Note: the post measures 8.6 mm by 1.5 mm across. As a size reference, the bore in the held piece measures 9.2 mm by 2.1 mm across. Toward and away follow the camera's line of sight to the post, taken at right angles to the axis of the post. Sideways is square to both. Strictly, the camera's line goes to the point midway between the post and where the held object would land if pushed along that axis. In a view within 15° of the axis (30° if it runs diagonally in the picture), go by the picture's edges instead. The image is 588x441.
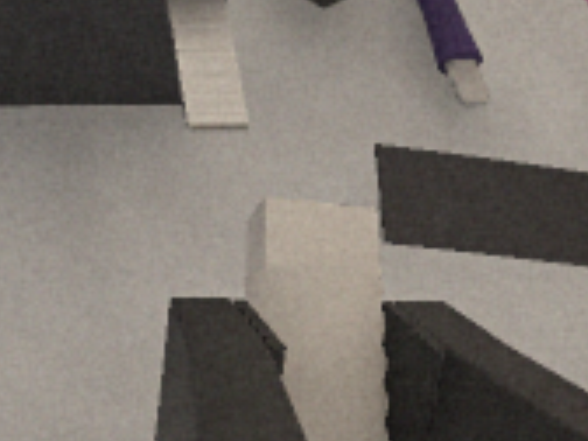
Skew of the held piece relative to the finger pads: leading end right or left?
Right
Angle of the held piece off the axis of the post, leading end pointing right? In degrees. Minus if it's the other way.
7
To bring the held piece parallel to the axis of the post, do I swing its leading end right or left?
Left
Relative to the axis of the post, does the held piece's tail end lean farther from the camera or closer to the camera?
Farther
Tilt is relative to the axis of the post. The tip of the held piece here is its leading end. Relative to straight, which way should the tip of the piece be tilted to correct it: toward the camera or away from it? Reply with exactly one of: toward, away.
away
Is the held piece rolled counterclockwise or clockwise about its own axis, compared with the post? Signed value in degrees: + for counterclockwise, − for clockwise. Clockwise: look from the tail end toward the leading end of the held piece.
-2
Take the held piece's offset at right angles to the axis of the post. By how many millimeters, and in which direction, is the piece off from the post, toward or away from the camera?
5.7 mm away from the camera
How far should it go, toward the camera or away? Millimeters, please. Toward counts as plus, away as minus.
+5.7 mm
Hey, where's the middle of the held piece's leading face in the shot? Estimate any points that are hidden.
[310, 215]
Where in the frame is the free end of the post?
[218, 129]
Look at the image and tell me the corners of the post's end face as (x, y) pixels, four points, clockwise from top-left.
[188, 126], [249, 126], [246, 132], [186, 132]
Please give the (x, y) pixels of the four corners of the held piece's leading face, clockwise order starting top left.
[263, 195], [378, 207], [355, 233], [244, 222]
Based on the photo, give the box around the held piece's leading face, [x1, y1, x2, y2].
[244, 195, 378, 233]
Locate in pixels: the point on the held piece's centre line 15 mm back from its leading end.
[315, 320]
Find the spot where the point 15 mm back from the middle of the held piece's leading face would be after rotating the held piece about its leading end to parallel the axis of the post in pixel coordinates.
[328, 316]
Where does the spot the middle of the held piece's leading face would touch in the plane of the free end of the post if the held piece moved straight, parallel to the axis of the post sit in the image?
[296, 138]
